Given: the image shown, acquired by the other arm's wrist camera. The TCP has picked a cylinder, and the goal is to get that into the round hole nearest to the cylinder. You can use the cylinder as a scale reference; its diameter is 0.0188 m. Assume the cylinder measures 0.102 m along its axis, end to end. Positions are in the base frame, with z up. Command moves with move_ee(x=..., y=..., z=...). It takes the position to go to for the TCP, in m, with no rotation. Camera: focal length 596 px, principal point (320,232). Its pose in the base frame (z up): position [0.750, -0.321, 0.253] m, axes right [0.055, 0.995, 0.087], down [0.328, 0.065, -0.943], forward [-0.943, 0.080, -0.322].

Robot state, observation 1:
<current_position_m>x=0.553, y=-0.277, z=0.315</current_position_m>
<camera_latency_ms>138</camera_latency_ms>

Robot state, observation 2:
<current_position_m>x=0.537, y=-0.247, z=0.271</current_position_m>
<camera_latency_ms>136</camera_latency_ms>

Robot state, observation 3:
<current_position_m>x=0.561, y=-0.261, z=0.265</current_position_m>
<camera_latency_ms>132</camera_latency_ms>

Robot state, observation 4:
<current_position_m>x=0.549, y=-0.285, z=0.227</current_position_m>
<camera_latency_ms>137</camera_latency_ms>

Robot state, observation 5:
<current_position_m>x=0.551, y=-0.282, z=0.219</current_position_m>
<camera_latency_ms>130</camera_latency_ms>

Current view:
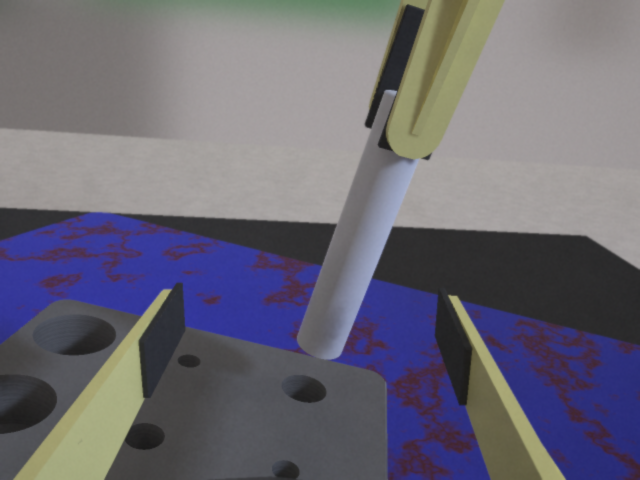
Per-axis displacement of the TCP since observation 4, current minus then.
x=0.002, y=0.003, z=-0.008
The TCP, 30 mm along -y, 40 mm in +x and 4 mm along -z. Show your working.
Now at x=0.551, y=-0.282, z=0.219
Move by x=0.040, y=-0.030, z=-0.004
x: 0.551 + 0.040 = 0.591
y: -0.282 - 0.030 = -0.312
z: 0.219 - 0.004 = 0.215
=> move_ee(x=0.591, y=-0.312, z=0.215)
